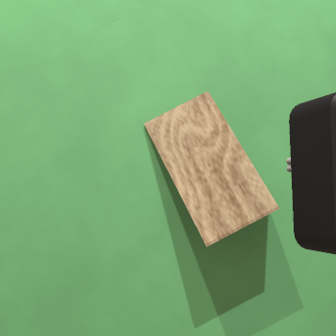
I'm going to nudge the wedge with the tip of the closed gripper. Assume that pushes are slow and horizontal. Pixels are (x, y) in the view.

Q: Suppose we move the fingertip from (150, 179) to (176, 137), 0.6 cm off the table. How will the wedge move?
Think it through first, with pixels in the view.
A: In the view, it goes mostly up.
The center of mass is at (216, 181).
The push's line passes left of the center of mass.
Pushing up, left of the center of mass, turns it clockwise.
Answer: It slides, and turns clockwise by about 25° (seen from above).
